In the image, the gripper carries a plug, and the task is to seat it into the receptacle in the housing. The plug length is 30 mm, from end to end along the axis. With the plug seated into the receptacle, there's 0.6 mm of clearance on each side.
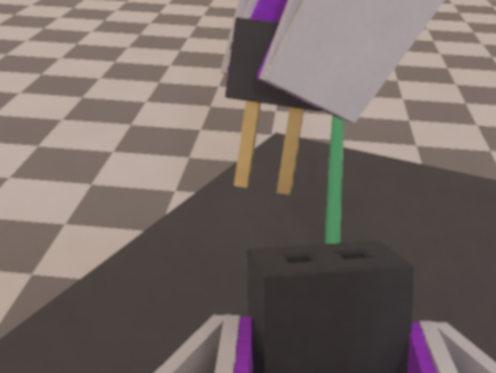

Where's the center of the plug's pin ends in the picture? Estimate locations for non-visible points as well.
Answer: (262, 189)
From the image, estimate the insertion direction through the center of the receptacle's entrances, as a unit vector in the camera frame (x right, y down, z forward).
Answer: [0.02, 0.98, 0.21]
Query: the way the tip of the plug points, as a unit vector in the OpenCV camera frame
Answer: [-0.14, 0.98, 0.15]
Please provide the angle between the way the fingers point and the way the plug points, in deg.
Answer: 17
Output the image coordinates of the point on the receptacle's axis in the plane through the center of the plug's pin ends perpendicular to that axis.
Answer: (327, 236)
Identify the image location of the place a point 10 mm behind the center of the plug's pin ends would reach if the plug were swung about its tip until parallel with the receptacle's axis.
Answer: (262, 135)
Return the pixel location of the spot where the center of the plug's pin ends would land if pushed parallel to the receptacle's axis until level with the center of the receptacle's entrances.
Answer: (262, 204)
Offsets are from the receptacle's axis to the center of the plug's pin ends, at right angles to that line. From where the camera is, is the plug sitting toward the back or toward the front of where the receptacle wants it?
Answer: back
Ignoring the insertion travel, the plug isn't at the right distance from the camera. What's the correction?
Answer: Bring it closer to the camera.
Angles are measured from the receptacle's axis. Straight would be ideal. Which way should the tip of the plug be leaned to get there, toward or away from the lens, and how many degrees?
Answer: Away from the lens, 4°
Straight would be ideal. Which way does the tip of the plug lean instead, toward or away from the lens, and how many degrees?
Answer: Toward the lens, 4°
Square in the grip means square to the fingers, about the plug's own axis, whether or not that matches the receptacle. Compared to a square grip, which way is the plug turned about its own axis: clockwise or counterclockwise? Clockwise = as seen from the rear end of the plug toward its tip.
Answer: Clockwise
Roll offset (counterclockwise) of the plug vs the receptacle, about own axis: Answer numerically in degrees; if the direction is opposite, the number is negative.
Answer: -21
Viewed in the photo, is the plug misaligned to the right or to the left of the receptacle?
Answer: Left
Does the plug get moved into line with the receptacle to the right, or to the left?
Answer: right
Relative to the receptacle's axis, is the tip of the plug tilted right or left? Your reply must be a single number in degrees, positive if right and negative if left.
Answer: -9
